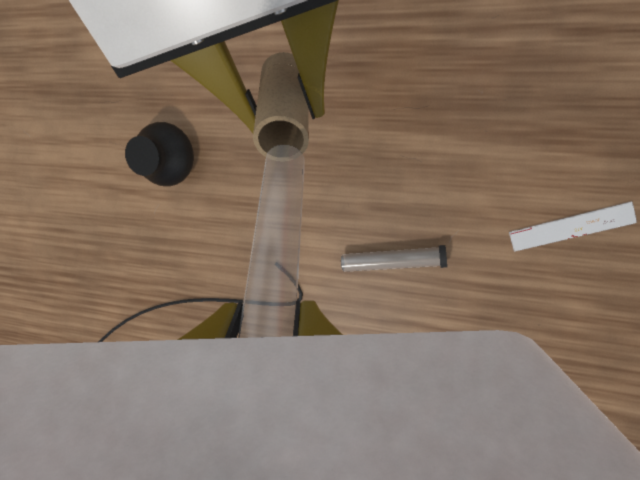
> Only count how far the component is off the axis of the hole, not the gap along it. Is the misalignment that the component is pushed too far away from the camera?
Yes
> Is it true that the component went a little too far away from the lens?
Yes
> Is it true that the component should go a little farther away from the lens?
No
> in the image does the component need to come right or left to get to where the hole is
left
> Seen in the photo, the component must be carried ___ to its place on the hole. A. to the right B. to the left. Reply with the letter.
B
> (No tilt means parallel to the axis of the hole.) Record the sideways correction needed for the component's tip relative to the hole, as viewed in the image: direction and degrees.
Left, 2°
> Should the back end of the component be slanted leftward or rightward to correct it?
It should be slanted rightward.
